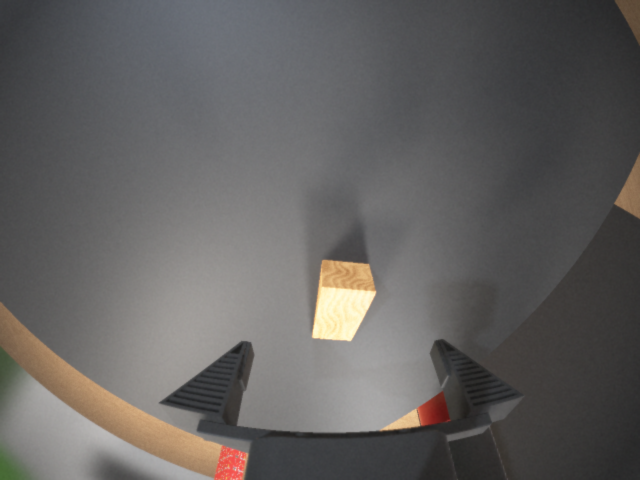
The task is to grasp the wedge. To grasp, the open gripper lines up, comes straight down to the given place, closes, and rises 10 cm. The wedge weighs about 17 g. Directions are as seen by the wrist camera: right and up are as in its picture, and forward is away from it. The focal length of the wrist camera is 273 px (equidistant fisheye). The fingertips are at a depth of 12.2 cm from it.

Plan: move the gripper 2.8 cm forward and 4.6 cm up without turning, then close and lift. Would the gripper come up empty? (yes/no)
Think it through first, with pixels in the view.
Open fingertips: (261, 252) and (417, 253)
Their height above the table: 0.8 cm
Way in: clear.
Between the pads: nothing. They close 0.4 cm to the side of it.
Answer: yes
